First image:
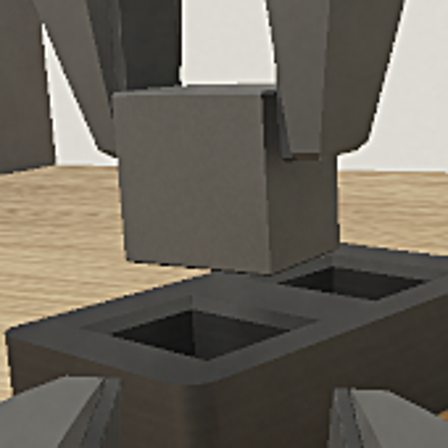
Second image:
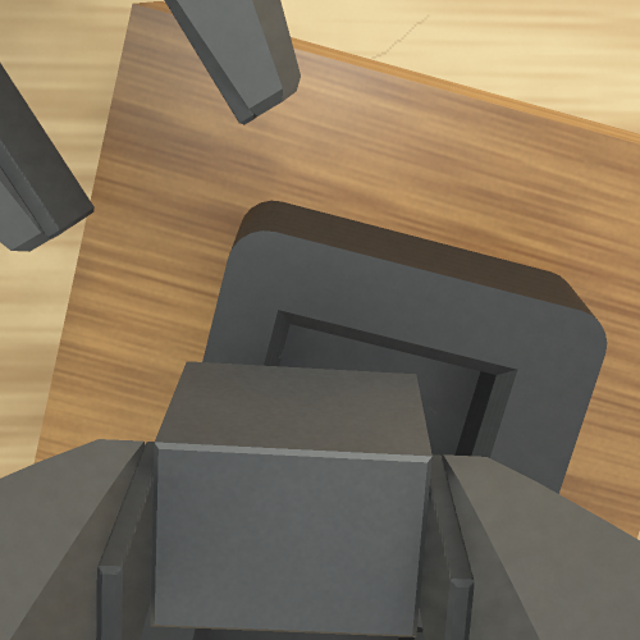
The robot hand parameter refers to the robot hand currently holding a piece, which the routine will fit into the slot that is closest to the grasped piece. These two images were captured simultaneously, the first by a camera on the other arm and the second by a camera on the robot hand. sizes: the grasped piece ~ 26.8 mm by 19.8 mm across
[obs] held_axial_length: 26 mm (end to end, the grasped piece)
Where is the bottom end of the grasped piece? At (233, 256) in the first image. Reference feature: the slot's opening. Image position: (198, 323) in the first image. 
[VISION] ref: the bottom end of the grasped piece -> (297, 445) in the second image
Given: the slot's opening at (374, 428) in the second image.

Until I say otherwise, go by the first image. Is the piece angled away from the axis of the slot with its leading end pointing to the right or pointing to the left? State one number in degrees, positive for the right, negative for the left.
-1

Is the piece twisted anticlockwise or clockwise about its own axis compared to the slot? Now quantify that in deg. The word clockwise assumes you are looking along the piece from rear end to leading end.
11° anticlockwise

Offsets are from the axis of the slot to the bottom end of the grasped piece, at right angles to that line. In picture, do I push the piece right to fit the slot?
No

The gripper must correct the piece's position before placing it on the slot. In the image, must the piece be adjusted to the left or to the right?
To the left

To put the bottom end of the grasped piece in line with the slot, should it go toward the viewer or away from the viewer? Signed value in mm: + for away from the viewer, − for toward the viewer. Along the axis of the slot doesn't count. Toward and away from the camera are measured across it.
8

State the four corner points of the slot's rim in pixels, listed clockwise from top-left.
(95, 326), (190, 298), (303, 321), (208, 355)

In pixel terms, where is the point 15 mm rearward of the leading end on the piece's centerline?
(228, 159)

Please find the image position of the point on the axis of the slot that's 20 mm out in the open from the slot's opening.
(189, 204)

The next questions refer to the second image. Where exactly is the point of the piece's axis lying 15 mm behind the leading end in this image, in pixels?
(293, 498)

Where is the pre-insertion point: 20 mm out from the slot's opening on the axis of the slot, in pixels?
(380, 491)

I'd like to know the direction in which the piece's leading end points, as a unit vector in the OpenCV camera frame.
[-0.05, -0.27, 0.96]

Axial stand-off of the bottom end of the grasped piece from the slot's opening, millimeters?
13 mm

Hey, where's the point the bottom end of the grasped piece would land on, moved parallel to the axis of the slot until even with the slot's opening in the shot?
(300, 409)

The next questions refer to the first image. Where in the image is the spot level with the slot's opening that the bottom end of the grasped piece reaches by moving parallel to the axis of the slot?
(239, 333)
